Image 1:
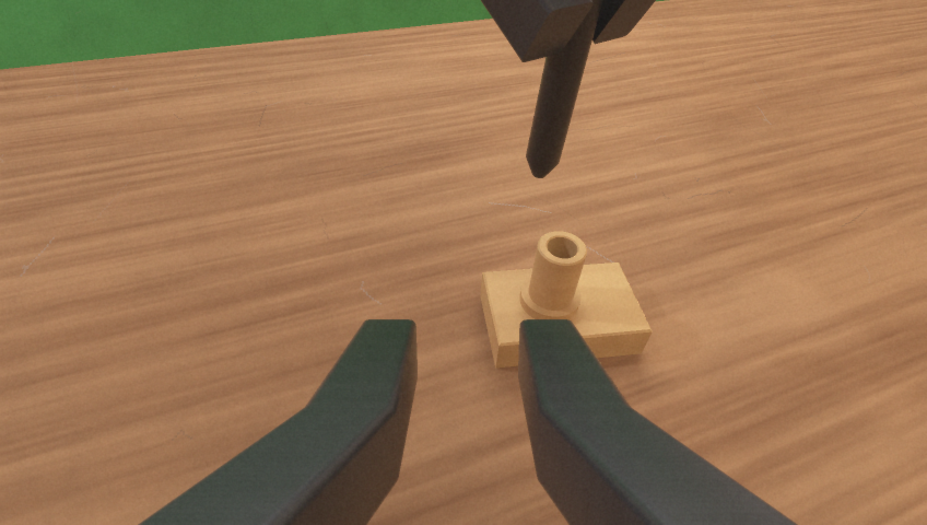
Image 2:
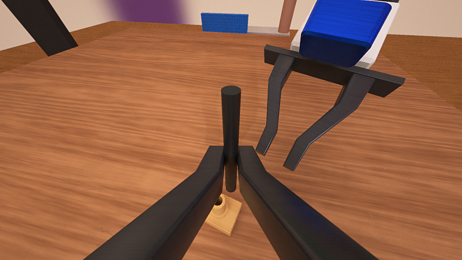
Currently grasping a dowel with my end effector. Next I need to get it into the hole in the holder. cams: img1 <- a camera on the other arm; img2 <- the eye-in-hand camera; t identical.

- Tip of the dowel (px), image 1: [538, 173]
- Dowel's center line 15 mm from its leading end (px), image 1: [554, 108]
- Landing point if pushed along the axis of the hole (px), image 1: [524, 256]
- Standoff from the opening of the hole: 24.0 mm
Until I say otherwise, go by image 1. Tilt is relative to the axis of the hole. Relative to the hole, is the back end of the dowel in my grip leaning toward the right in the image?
Yes
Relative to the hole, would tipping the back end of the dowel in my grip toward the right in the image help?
No
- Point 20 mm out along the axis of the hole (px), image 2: [215, 189]
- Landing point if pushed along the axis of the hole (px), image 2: [230, 203]
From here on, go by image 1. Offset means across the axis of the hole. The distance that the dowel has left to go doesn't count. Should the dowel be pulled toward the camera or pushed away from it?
pushed
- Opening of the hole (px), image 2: [217, 200]
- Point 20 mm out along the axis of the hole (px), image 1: [579, 180]
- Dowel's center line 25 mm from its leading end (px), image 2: [230, 168]
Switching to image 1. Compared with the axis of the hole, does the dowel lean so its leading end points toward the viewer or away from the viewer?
Away
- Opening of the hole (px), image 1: [562, 246]
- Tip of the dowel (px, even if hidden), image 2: [230, 190]
